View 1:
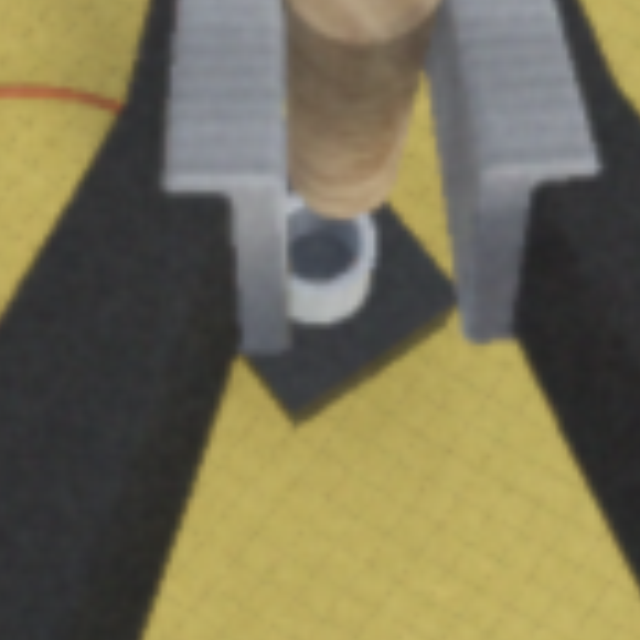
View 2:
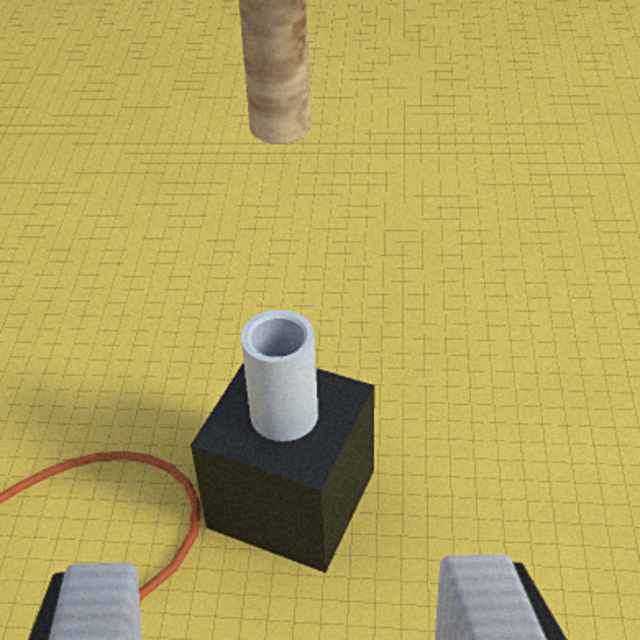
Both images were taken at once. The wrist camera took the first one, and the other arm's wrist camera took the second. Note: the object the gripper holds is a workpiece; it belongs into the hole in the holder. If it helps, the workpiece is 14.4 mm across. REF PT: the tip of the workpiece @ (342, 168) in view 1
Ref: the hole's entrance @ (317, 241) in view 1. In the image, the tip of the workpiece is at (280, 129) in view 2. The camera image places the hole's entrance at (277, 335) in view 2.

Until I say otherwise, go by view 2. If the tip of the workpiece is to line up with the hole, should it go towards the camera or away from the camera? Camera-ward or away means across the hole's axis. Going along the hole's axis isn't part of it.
away

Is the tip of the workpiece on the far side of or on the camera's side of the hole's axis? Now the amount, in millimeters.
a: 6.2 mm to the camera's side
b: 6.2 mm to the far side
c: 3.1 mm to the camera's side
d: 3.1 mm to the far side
c

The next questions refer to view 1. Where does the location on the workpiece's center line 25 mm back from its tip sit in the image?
(348, 113)

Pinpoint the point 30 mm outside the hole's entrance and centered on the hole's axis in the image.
(318, 204)

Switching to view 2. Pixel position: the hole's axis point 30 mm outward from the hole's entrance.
(270, 255)

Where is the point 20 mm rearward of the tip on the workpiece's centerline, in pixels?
(276, 53)

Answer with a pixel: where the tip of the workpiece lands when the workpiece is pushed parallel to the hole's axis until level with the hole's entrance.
(295, 341)

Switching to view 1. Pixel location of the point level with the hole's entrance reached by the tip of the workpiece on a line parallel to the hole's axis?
(334, 267)
